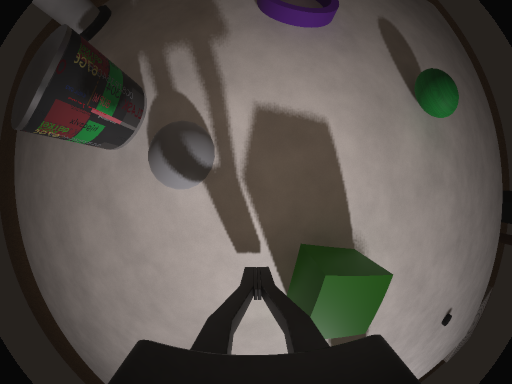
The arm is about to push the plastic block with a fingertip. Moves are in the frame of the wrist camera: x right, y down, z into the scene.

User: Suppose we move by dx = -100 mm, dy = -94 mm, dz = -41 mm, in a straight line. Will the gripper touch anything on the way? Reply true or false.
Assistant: false
